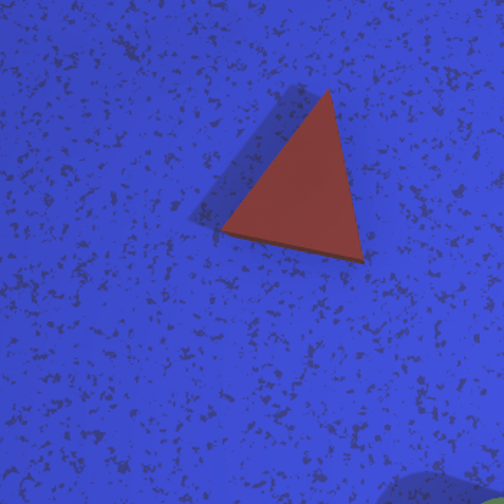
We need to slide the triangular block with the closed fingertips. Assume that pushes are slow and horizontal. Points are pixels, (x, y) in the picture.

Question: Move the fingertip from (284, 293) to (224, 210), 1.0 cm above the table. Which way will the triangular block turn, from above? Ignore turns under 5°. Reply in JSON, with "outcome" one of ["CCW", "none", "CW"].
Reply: {"outcome": "CW"}
